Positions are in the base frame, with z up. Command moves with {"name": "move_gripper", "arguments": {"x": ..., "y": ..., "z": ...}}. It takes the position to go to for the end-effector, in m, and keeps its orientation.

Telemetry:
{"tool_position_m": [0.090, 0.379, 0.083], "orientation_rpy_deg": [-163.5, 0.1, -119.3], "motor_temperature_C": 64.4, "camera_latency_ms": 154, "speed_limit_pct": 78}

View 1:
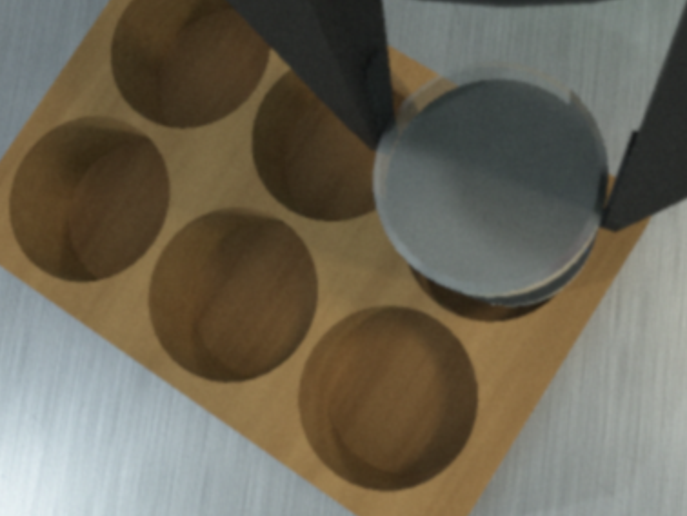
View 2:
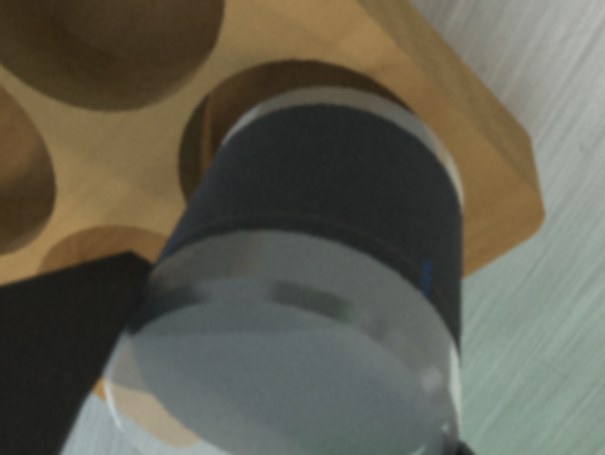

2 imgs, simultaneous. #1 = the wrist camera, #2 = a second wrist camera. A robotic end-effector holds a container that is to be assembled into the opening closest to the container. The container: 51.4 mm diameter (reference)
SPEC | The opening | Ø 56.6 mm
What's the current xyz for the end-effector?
[0.090, 0.379, 0.083]
